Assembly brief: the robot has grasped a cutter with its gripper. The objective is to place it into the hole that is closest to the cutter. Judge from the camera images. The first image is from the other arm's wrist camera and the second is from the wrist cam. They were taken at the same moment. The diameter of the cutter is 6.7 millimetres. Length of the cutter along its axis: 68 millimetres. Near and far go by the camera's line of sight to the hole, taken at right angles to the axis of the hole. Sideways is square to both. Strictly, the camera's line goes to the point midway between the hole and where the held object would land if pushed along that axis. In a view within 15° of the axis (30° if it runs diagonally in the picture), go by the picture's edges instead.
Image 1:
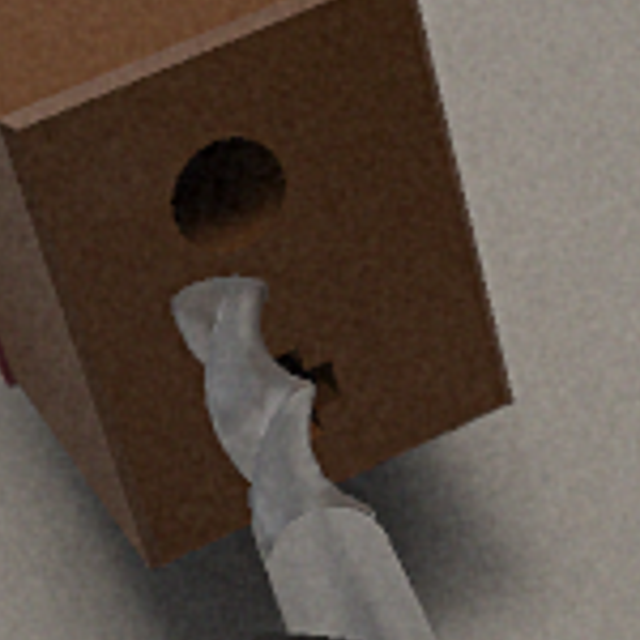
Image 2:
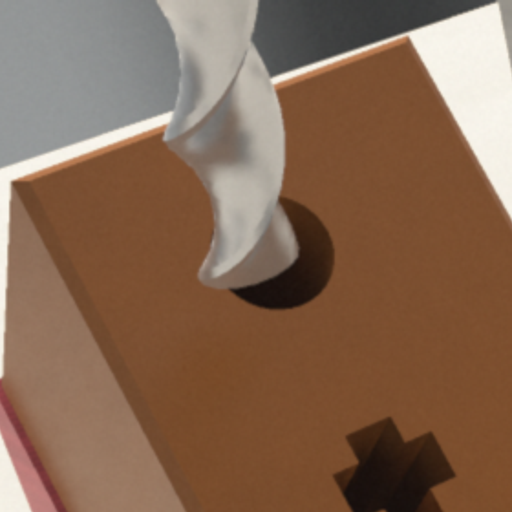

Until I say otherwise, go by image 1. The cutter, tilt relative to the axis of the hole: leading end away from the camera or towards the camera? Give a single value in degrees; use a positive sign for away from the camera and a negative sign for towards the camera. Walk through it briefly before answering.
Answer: Leading end at (220, 297)
30 mm back along its center line: (302, 496)
If it were straight, that would be at (413, 501)
The difference has a component of 73.4 px towards the camera
At about 14.07 px/mm, that's 73.4 / 14.07 = 5.2 mm
Its back end leans asin(5.2 / 30) = 10° that way, so its leading end points away from the camera
Answer: 10
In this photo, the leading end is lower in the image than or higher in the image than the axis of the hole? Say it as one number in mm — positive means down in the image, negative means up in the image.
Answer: 5.4
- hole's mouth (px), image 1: (228, 195)
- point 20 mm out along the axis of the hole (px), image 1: (346, 306)
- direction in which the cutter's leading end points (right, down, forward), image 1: [-0.15, -0.37, 0.92]
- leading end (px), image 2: (248, 263)
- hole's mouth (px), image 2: (272, 251)
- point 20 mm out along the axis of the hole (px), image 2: (323, 93)
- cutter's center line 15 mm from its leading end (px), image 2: (224, 139)
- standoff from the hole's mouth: 7.5 mm
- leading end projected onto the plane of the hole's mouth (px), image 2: (233, 313)
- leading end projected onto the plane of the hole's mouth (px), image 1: (180, 256)
